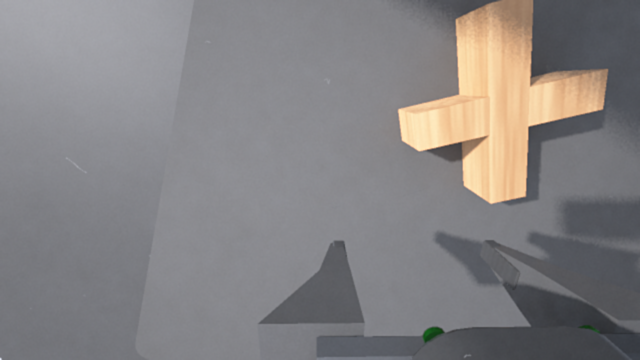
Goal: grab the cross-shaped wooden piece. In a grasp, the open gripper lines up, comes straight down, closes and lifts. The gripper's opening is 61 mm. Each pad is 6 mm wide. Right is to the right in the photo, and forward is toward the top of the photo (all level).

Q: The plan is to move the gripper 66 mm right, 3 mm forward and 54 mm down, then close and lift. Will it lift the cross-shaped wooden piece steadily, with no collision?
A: Yes
